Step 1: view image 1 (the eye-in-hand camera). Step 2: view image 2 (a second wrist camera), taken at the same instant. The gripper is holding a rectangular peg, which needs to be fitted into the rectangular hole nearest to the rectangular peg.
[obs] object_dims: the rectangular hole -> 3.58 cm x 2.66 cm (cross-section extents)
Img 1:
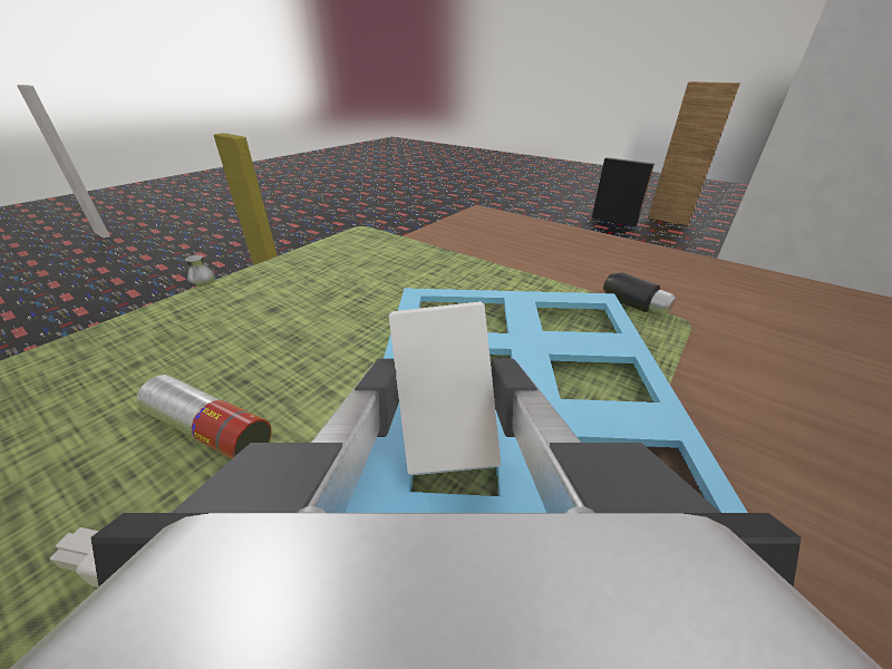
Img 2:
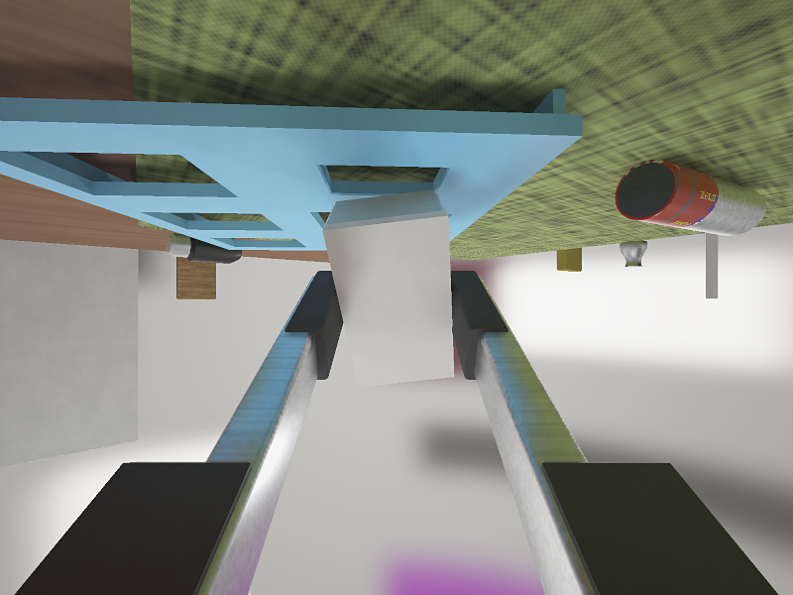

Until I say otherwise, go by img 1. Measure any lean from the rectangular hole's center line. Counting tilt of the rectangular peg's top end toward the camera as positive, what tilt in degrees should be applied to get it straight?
31°

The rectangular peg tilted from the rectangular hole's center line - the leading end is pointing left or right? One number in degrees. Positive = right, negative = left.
7

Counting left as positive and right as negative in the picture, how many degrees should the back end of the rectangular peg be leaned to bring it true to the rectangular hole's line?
-7°

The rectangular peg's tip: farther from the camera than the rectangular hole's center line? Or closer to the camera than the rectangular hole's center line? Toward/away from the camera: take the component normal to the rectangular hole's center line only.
closer

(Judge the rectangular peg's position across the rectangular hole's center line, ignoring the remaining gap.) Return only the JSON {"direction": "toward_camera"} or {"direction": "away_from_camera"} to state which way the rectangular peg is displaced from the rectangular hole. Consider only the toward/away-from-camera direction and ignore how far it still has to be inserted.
{"direction": "toward_camera"}

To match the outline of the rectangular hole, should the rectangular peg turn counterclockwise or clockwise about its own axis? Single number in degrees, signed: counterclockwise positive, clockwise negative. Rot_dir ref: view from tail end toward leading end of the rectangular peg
-3
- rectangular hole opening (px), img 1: (455, 465)
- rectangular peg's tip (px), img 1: (455, 459)
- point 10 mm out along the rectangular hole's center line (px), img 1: (455, 449)
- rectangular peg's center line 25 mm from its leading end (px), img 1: (448, 399)
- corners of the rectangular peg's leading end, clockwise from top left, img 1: (418, 452), (492, 445), (498, 467), (411, 475)
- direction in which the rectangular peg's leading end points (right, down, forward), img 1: [0.11, 0.99, 0.07]
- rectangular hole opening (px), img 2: (383, 182)
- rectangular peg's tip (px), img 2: (384, 205)
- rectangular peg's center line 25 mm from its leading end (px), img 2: (393, 277)
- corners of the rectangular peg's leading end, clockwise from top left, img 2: (336, 201), (433, 189), (443, 210), (326, 224)
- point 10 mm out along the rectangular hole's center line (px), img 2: (383, 214)
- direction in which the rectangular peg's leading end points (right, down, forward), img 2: [-0.11, -0.85, -0.51]
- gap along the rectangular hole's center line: 8.0 mm
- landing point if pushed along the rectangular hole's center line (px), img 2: (384, 179)
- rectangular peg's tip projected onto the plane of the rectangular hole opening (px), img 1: (454, 471)

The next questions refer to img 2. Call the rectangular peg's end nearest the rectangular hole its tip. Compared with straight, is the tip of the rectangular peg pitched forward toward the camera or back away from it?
The tip is pitched forward toward the camera.

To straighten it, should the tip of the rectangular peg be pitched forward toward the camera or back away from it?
The tip should be pitched back away from the camera.
